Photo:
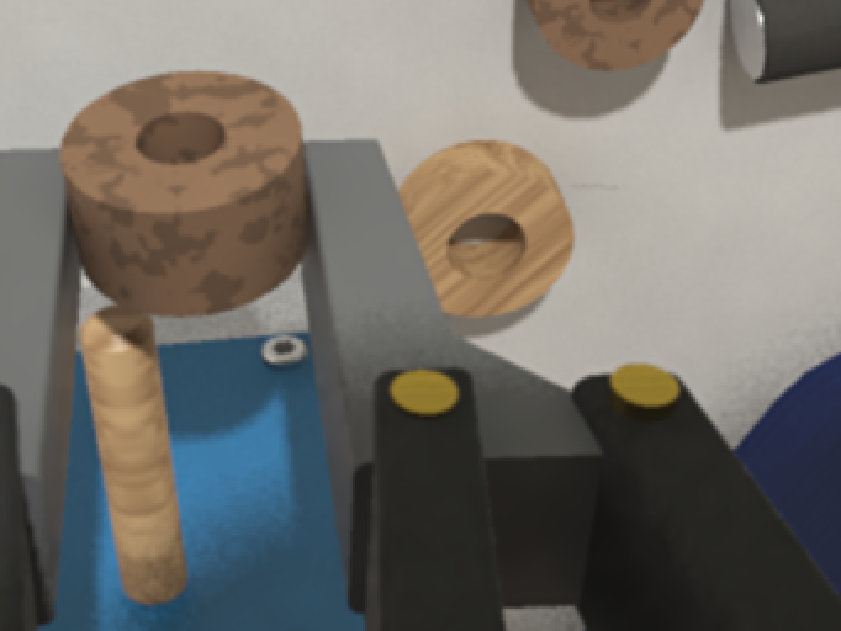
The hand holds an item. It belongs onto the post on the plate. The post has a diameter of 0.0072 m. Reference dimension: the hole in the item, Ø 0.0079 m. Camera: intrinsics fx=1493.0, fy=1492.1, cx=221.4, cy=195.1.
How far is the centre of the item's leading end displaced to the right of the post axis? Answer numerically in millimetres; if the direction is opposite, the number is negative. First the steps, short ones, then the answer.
Leading end at (194, 241), post at (115, 319)
Gap along the axis ≈ 10.2 mm
Pushed straight on, it lands at (204, 330)
Its miss has a component of 86.5 px to the right
Scale that way ≈ 10.48 px/mm
Offset = 86.5 / 10.48 = 8.3 mm
Answer: 8.3

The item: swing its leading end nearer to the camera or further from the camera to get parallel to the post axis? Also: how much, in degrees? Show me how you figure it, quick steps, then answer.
If it were straight, the item would be seen about 56° from end-on
It's seen about 51° from end-on
Its rear end leans 56 - 51 = 5° nearer to the camera, so its leading end points further from the camera
Answer: nearer, 5°

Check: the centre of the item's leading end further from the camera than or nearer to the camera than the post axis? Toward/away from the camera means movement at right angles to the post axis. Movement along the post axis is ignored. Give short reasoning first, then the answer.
Leading end at (194, 241), post at (115, 319)
Gap along the axis ≈ 10.2 mm
Pushed straight on, it lands at (204, 330)
Its miss has a component of 23.0 px nearer to the camera
Scale that way ≈ 6.3 px/mm
Offset = 23.0 / 6.3 = 3.7 mm
Answer: nearer

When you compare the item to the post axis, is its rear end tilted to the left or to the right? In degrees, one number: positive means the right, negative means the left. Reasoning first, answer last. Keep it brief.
Leading end at (194, 241)
10 mm back along its center line: (182, 153)
If it were straight, that would be at (183, 147)
The difference has a component of 2.0 px to the left
At about 11.46 px/mm, that's 2.0 / 11.46 = 0.2 mm
Its rear end leans asin(0.2 / 10) = 1° that way, so its leading end points to the right
Answer: -1
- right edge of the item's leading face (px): (307, 225)
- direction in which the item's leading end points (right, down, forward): [0.09, 0.79, 0.61]
